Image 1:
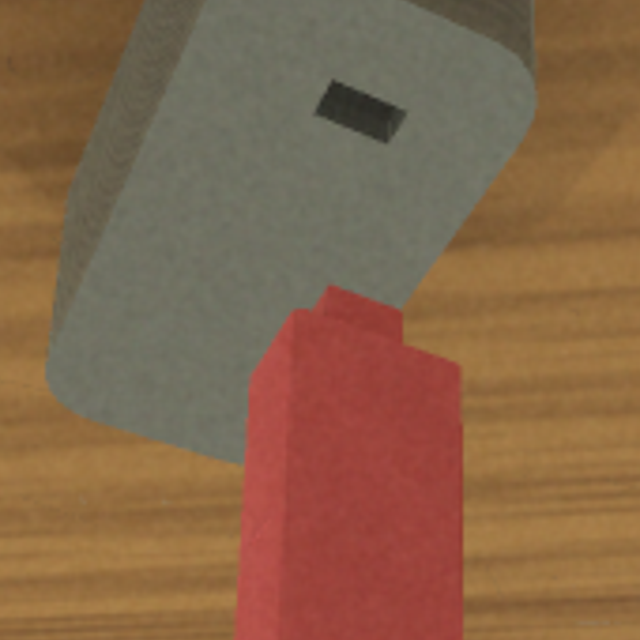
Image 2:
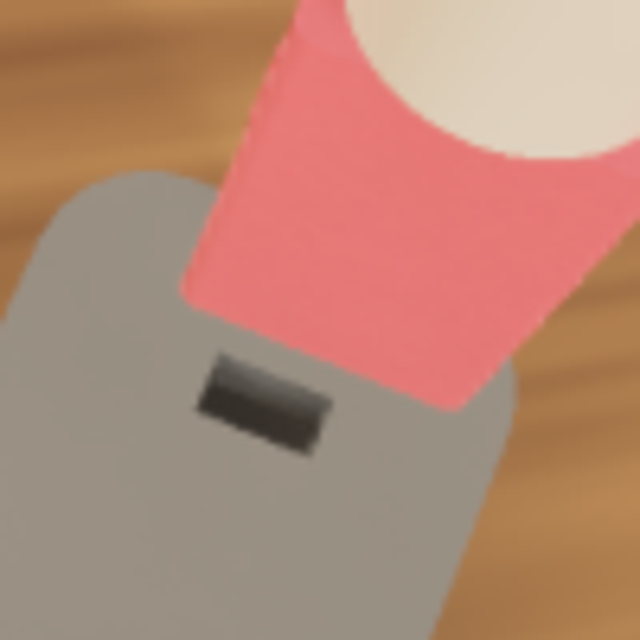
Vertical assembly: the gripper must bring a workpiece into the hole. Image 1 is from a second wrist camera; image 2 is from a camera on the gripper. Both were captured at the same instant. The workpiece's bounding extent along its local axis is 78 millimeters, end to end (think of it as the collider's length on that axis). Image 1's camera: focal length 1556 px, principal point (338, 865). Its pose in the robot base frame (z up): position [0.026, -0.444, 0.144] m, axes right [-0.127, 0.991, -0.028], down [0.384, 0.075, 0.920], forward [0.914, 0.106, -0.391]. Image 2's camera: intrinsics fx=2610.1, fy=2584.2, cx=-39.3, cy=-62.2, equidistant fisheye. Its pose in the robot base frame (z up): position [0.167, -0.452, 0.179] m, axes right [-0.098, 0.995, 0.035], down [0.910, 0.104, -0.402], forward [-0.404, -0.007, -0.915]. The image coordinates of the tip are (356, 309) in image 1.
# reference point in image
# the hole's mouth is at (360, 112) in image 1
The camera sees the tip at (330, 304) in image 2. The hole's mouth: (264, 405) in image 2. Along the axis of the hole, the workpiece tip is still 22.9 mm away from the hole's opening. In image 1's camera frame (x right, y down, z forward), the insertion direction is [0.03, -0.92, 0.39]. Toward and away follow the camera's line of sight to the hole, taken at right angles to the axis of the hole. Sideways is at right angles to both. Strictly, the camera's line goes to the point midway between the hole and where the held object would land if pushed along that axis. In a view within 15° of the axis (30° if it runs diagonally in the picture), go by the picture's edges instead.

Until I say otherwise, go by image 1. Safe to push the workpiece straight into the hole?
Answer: Yes. It's lined up and straight, so push it straight in.
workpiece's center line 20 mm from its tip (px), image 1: (351, 504)
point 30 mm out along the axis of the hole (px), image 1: (352, 375)
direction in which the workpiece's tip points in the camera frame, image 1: [0.03, -0.92, 0.39]
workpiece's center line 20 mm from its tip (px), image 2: (405, 186)
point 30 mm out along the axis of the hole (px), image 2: (351, 267)
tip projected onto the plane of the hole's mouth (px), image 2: (267, 404)
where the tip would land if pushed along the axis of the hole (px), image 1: (362, 112)
